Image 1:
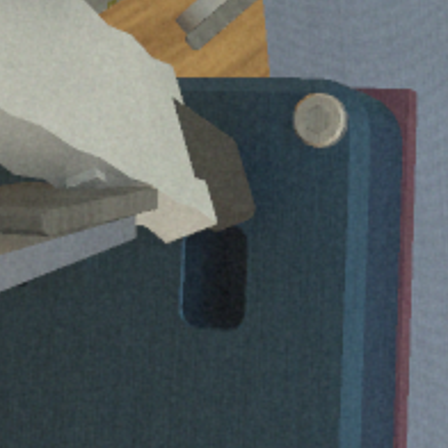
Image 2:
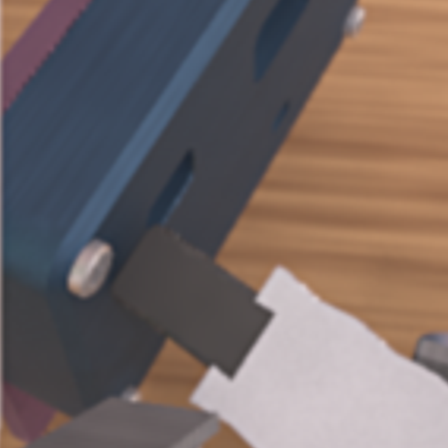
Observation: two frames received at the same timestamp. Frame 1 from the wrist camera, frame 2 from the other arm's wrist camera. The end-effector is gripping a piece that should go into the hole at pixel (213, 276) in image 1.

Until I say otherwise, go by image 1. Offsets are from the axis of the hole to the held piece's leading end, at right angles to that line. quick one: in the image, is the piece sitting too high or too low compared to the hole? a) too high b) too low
a
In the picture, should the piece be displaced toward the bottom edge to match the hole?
Yes
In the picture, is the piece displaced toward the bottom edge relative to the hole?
No
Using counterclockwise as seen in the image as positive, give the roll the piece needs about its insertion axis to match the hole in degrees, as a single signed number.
-23
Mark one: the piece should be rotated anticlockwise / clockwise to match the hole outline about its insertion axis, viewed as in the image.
clockwise
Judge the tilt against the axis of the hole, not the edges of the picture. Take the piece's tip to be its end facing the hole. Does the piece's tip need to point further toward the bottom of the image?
No
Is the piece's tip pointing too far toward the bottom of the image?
Yes
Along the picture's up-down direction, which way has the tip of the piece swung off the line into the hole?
Downward
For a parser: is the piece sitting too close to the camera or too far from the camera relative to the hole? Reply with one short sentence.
It is too close to the camera.
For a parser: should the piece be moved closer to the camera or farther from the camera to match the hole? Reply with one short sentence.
It should be moved farther from the camera.
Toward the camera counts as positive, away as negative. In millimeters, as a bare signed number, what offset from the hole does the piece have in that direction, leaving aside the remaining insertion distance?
1.3
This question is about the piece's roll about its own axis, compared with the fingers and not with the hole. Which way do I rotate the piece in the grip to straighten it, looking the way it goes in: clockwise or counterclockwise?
clockwise
